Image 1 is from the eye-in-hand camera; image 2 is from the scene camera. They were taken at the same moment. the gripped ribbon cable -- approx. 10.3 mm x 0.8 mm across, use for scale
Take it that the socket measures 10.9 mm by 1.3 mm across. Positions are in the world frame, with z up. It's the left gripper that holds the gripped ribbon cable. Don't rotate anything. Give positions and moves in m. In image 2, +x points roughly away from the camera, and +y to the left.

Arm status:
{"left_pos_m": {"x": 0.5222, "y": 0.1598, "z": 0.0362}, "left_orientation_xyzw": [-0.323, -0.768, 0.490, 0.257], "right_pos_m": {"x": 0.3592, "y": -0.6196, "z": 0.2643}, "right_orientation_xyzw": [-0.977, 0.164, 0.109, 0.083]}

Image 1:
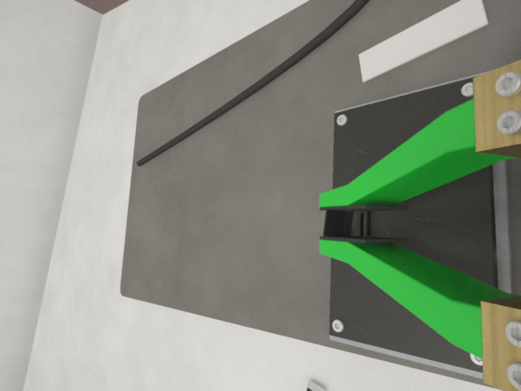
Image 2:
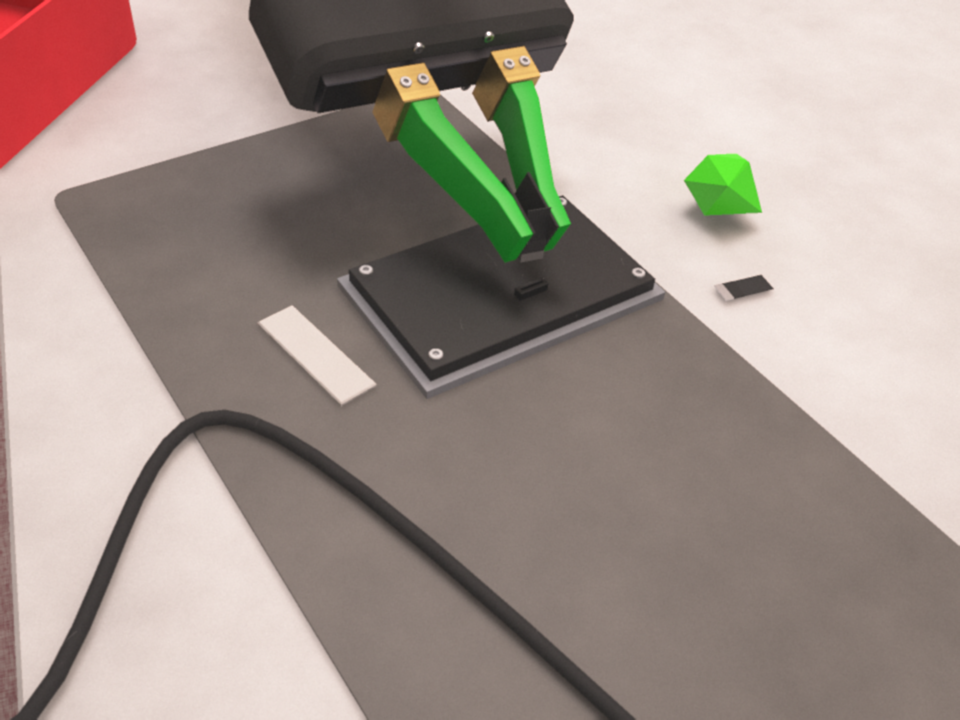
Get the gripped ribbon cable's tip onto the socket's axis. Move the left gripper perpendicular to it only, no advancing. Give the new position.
{"x": 0.5196, "y": 0.1582, "z": 0.0362}
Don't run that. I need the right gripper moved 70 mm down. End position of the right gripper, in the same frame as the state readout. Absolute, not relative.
{"x": 0.3592, "y": -0.6196, "z": 0.1943}
